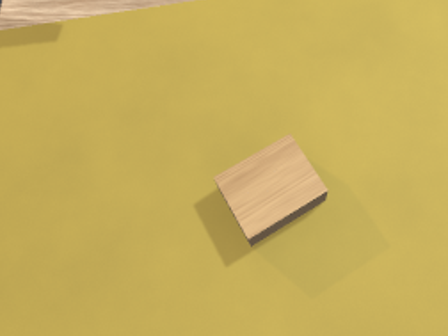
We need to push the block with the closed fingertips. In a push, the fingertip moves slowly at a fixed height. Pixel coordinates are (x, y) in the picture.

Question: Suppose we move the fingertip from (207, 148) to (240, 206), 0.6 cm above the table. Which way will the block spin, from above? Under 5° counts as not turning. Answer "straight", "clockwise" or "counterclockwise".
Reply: counterclockwise
